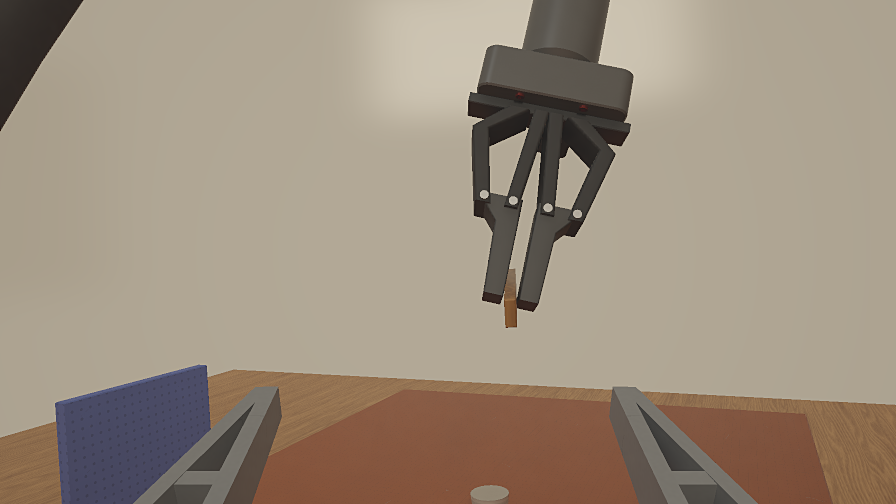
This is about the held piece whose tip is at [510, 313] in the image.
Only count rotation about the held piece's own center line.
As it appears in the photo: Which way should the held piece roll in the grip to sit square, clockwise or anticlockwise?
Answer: clockwise

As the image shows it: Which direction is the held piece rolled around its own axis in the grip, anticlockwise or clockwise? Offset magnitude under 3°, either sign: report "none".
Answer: anticlockwise

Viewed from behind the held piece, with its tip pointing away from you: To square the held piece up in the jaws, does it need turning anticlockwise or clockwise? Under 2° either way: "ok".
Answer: anticlockwise
